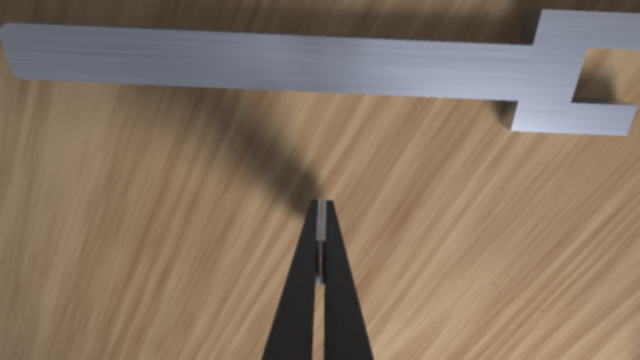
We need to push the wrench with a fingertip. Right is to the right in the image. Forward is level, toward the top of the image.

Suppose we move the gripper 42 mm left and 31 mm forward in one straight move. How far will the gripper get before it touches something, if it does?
All the way

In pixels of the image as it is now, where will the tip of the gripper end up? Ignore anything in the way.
(202, 141)
